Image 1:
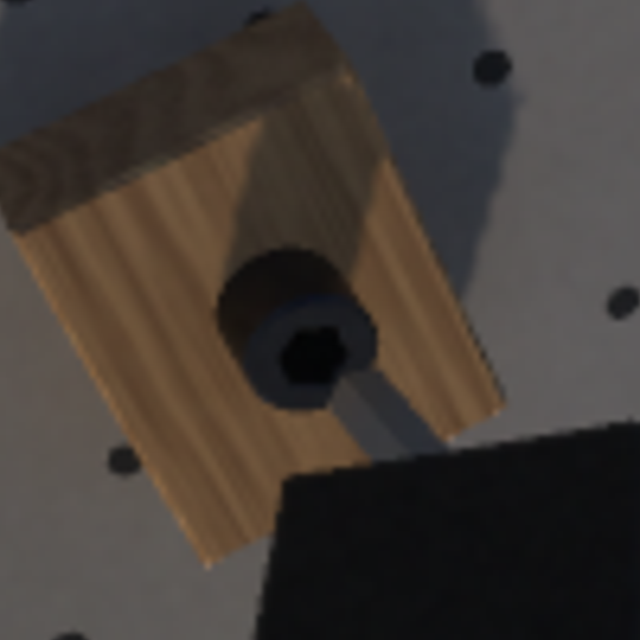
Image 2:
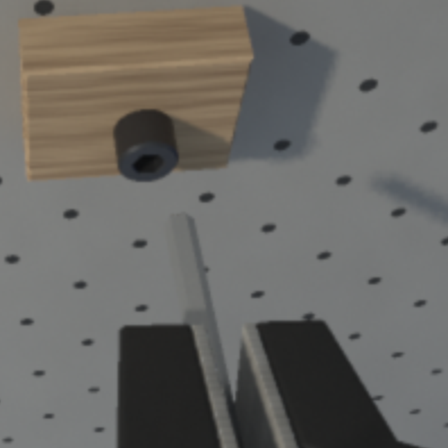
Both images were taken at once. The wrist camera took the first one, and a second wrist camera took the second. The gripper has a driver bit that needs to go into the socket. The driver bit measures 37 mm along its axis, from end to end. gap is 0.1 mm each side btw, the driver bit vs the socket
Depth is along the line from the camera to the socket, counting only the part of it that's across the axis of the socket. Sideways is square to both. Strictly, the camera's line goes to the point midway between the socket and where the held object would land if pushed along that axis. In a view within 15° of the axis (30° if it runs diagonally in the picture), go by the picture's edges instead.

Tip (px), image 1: [360, 395]
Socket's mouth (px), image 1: [314, 357]
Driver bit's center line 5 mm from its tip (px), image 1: [397, 440]
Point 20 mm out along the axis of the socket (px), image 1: [450, 558]
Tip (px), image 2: [178, 220]
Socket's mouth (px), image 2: [148, 164]
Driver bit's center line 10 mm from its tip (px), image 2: [192, 288]
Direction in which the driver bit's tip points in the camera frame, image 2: [-0.14, -0.91, 0.38]
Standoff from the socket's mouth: 8.5 mm
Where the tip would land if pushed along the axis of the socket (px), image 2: [169, 166]
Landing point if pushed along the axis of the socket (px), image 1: [307, 316]
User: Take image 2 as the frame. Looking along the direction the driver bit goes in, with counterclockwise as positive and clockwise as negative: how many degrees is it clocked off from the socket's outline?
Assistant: 10°
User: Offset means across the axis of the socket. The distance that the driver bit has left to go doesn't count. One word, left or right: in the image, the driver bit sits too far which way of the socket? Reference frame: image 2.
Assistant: right
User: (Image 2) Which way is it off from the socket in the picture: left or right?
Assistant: Right
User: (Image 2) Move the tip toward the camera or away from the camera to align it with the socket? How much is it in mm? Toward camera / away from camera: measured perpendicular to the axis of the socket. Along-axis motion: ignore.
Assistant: Toward, 1.2 mm
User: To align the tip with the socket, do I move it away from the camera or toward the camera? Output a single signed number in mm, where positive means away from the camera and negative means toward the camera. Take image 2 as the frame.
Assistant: -1.2
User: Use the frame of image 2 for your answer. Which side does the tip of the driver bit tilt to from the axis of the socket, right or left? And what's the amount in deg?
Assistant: Left, 2°
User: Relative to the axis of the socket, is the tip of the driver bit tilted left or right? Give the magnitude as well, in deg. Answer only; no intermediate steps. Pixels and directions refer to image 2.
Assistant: Left, 2°
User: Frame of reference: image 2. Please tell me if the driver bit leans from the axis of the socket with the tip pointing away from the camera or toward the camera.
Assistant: Toward
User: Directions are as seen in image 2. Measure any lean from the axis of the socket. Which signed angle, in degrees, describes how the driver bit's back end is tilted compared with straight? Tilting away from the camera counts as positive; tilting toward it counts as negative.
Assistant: +4°
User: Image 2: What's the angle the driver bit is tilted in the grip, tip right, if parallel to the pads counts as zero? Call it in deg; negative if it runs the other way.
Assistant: -6
